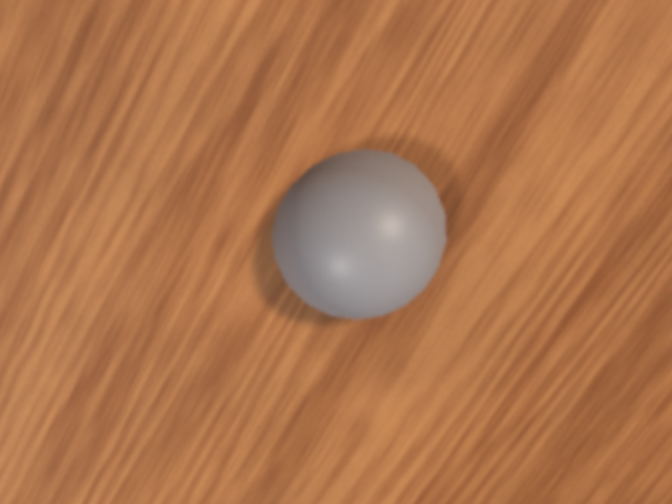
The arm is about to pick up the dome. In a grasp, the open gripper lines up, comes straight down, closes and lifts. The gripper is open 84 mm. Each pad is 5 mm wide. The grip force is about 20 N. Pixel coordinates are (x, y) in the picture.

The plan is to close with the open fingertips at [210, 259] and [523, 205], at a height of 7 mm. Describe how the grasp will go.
It's held firmly, and lifts cleanly.
